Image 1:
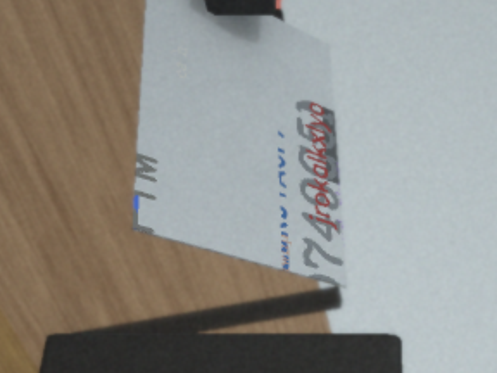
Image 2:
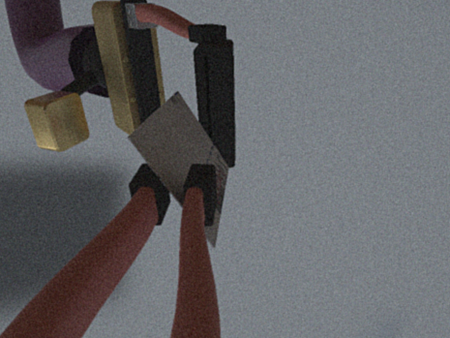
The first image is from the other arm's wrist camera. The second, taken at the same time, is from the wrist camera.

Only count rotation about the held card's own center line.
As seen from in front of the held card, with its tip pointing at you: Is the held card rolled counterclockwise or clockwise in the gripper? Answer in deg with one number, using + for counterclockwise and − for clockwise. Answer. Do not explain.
-31.4
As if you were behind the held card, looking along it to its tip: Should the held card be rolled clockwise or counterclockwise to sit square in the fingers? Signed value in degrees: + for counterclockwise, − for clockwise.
-31.4
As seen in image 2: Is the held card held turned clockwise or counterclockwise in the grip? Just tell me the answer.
counterclockwise
